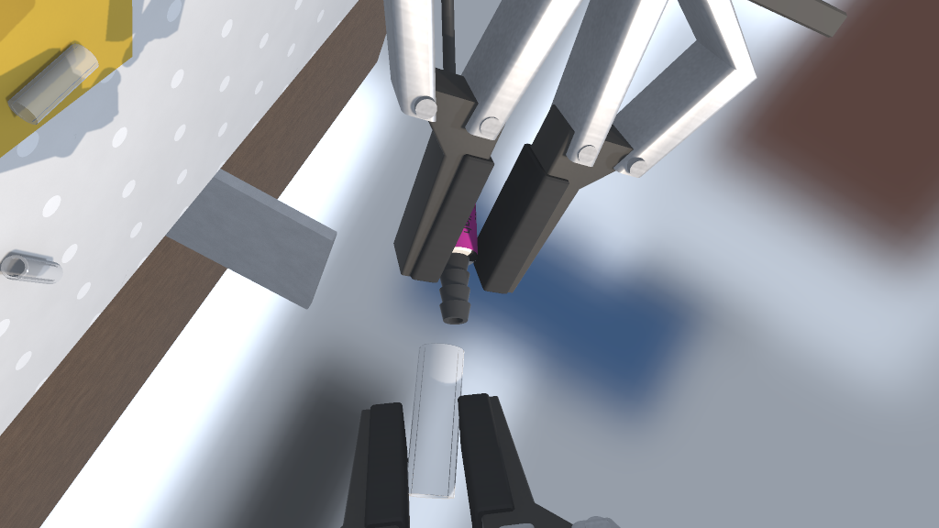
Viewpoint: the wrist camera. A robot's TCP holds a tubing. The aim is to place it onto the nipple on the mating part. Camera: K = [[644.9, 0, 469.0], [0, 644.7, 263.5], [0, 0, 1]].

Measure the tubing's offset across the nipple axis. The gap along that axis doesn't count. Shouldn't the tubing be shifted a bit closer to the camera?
No

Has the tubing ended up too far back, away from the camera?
No

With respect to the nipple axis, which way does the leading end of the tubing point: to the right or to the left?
Right

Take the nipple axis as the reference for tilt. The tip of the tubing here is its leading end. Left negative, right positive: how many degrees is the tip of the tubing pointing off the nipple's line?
5°

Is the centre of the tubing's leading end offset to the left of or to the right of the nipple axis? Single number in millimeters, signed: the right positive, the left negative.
-3.7

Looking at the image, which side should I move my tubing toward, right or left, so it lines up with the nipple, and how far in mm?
Right, 3.7 mm
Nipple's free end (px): (455, 320)
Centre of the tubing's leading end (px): (441, 349)
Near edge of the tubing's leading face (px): (441, 342)
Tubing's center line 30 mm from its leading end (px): (431, 471)
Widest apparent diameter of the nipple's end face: 25 px
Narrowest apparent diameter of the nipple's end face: 8 px
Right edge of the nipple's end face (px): (467, 320)
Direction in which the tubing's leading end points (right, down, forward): [0.06, -0.91, 0.41]
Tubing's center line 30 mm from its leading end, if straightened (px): (443, 471)
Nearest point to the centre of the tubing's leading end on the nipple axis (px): (456, 350)
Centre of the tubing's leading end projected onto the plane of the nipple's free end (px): (441, 319)
